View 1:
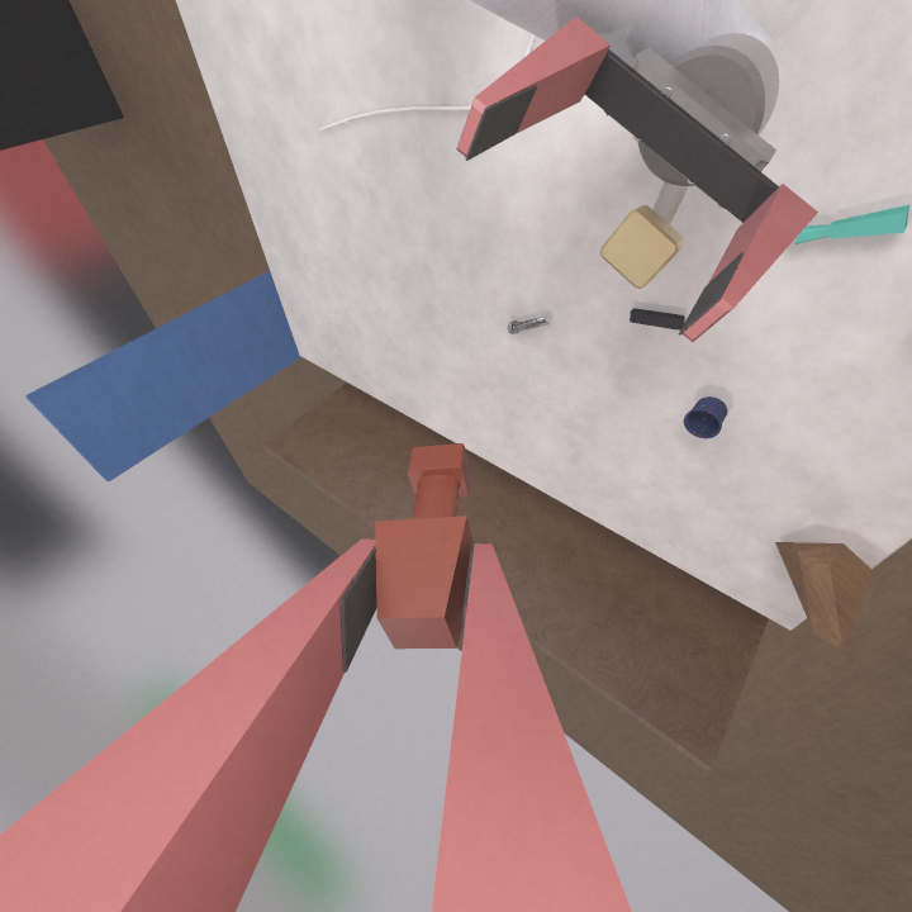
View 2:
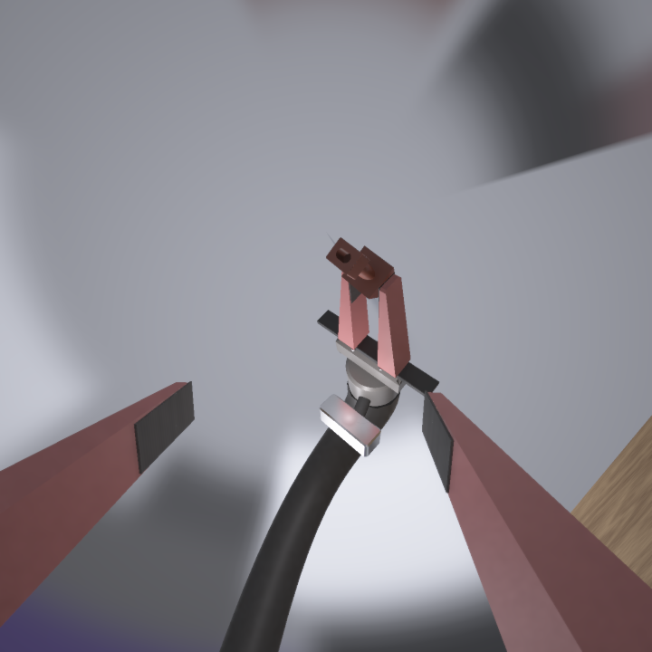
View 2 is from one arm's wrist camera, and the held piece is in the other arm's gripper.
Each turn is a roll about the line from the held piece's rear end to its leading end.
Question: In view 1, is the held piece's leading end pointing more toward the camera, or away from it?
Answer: away

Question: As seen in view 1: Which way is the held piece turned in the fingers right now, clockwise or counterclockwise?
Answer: counterclockwise

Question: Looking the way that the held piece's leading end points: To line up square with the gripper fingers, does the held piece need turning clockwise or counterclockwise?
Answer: clockwise

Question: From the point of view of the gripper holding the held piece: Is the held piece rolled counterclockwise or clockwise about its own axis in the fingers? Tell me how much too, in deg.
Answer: counterclockwise, 8°

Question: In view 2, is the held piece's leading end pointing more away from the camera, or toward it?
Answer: toward

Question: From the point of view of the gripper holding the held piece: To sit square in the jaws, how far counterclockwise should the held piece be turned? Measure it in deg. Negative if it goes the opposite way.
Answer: -8
